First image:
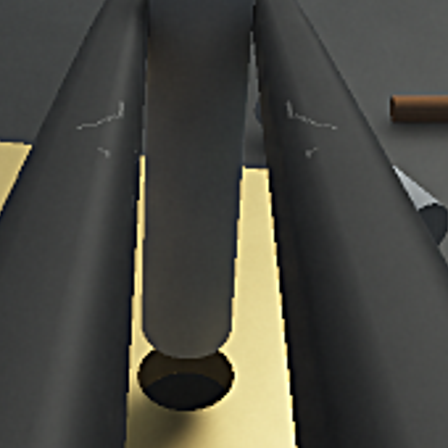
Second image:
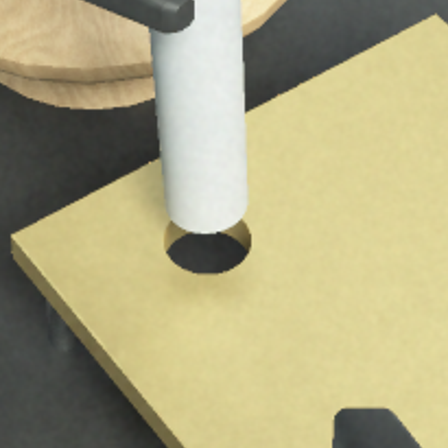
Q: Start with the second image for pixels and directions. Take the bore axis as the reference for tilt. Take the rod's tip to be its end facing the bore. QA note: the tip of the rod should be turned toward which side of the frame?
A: Left
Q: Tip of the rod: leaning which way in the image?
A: Right
